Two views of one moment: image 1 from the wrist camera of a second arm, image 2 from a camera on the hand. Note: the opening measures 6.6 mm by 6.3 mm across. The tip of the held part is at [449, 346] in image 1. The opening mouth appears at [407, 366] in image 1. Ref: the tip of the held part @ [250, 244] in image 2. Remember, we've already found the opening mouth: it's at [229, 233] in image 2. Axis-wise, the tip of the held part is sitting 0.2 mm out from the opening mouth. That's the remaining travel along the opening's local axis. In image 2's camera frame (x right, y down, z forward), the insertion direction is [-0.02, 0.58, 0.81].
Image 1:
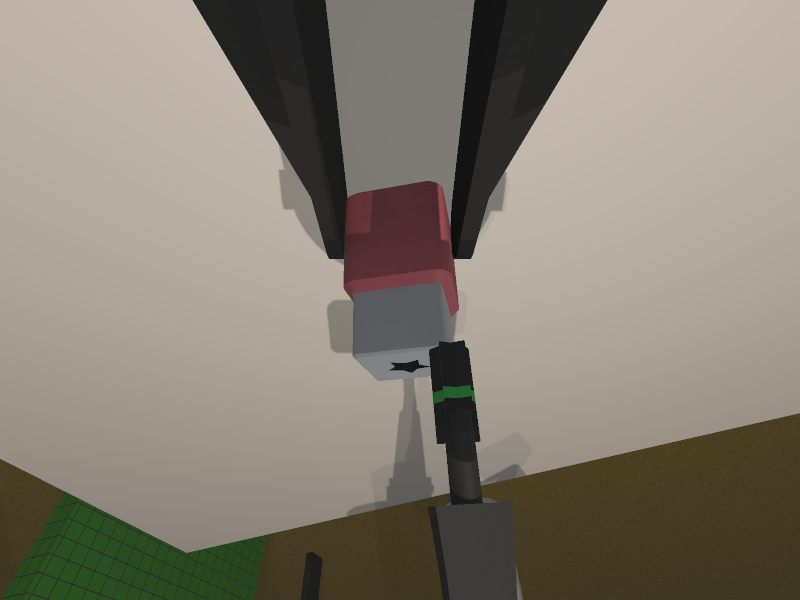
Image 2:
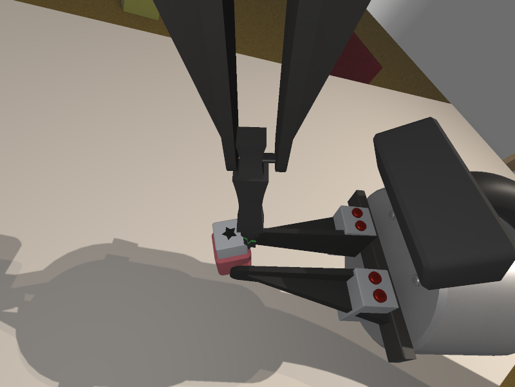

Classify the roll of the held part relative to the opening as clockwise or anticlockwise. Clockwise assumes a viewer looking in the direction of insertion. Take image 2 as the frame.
Clockwise

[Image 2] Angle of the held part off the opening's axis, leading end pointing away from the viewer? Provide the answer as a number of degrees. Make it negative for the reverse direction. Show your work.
If it were straight, the held part would be seen about 25° from end-on
It's seen about 24° from end-on
Its rear end leans 25 - 24 = 1° toward the viewer, so its leading end points away from the viewer
Final answer: 1

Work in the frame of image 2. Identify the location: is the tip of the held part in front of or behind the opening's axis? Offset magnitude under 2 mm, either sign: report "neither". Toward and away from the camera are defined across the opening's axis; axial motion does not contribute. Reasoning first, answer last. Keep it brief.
Image 2: leading end at [250, 244], opening at [229, 233]
Image 1: leading end at [449, 346], opening at [407, 366]
Let g be the gap along the axis, d the offset away from image 2's camera, and s the offset to the right in image 2
s ≈ 8.4 mm
In image 2 it looks -5.8 mm out along the axis: 0.47 g + 0.88 d - 0.07 s = -5.8
In image 1 it looks -2.4 mm out along the axis: 0.96 g + 0.02 d - 0.29 s = -2.4
Solving: g = 0.2 mm, d = -6.0 mm
Final answer: In front
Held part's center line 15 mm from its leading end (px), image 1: [463, 470]
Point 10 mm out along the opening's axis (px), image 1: [411, 436]
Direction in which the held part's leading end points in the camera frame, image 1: [-0.05, -0.90, 0.44]
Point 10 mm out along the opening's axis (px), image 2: [228, 221]
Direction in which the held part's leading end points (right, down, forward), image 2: [-0.03, 0.57, 0.82]
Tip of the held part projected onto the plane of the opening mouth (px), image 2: [250, 244]
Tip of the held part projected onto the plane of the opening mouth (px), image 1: [449, 345]
